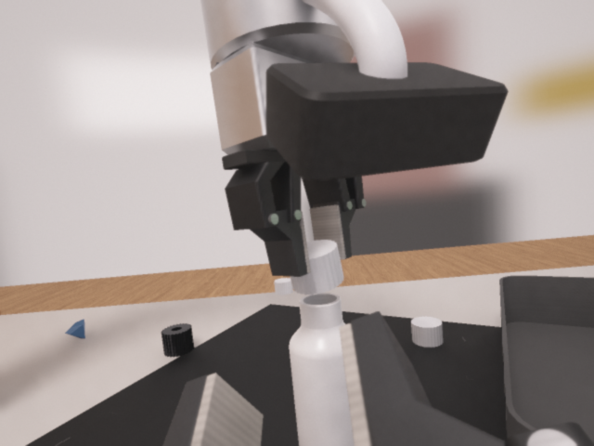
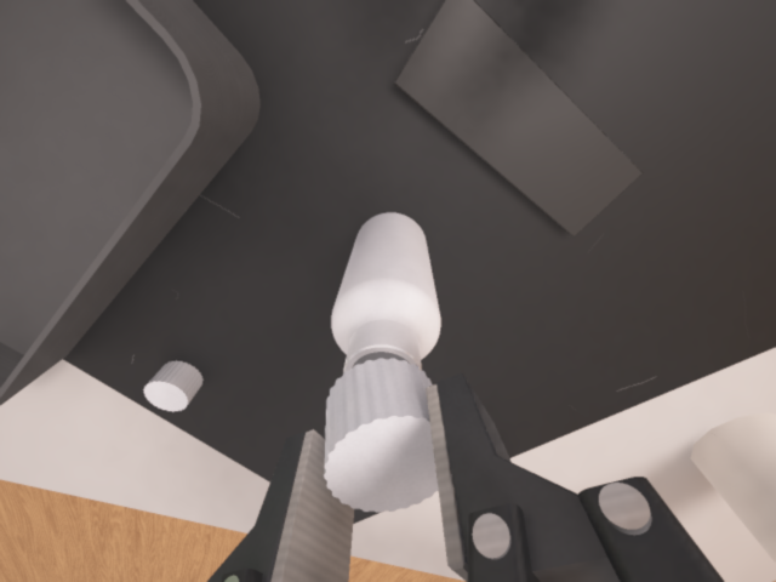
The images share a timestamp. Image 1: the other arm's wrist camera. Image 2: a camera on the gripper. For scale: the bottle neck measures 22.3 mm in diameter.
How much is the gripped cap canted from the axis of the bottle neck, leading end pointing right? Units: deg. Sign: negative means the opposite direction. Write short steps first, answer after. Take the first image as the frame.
Leading end at [318, 281]
10 mm back along its center line: [314, 264]
If it were straight, that would be at [316, 263]
The difference has a component of 2.4 px left
At about 1.9 px/mm, that's 2.4 / 1.9 = 1.3 mm
Its back end leans asin(1.3 / 10) = 7° that way, so its leading end points right
Final answer: 7
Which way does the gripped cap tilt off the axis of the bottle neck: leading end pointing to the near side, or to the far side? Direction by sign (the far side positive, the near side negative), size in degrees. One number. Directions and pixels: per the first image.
10
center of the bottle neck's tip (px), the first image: [319, 299]
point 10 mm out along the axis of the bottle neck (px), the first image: [318, 280]
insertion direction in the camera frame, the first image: [0.10, 0.99, 0.09]
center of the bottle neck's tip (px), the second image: [382, 376]
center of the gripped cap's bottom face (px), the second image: [381, 403]
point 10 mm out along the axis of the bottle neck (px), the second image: [380, 405]
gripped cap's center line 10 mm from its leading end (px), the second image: [386, 434]
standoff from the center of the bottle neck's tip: 9.5 mm
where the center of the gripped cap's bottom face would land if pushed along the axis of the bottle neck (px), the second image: [383, 376]
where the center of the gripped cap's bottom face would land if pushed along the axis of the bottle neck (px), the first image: [319, 299]
